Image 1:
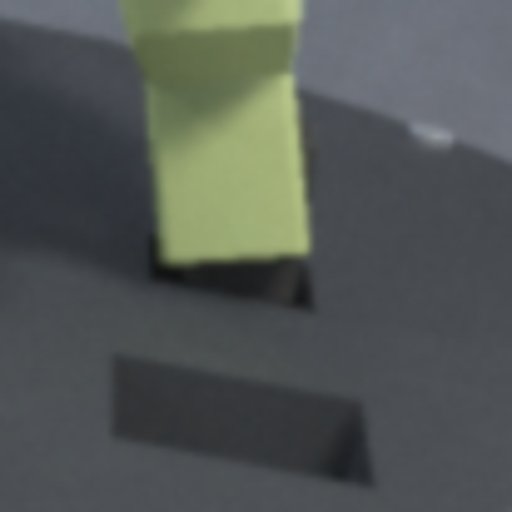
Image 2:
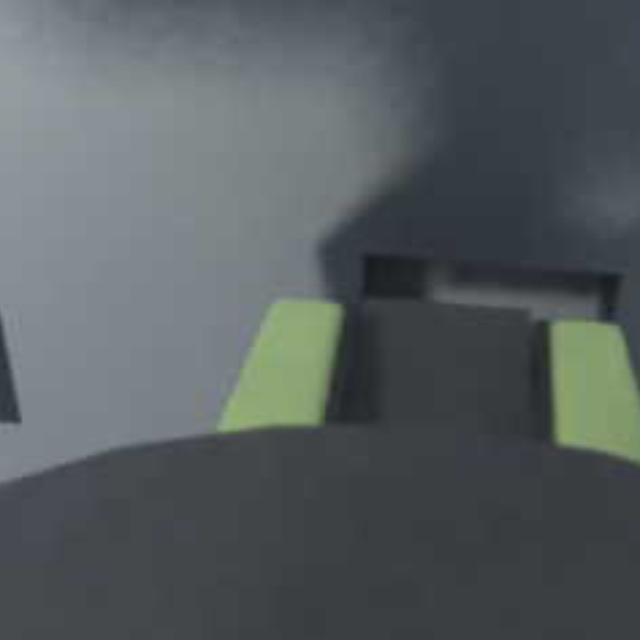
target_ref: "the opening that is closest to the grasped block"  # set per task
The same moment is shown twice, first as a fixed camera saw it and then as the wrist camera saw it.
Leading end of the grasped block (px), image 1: (236, 279)
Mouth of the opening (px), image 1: (230, 271)
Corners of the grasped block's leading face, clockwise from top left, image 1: (185, 255), (285, 273), (289, 303), (185, 284)
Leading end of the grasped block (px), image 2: (443, 355)
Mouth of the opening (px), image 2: (483, 351)
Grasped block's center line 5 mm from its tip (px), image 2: (440, 398)
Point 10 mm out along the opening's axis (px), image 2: (479, 440)
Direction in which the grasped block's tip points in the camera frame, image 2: [0.05, -0.61, 0.79]
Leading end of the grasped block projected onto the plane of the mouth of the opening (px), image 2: (443, 354)
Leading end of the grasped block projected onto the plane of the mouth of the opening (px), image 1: (236, 280)
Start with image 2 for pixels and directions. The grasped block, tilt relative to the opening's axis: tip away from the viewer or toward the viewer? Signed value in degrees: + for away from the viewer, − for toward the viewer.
0.5
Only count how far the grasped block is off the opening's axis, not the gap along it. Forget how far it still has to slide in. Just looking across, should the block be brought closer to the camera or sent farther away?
closer
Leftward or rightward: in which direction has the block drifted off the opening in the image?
Leftward
